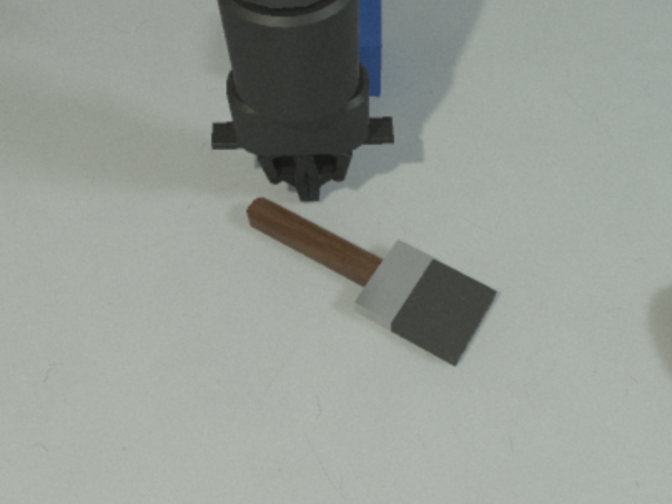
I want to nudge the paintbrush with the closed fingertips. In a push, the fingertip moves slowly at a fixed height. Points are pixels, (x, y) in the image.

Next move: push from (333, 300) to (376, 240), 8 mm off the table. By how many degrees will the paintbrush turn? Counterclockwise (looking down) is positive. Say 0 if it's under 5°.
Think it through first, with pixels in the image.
In the image, it goes mostly up.
The center of mass is at (383, 278).
The push's line passes left of the center of mass.
Pushing up, left of the center of mass, turns it clockwise.
Answer: -29
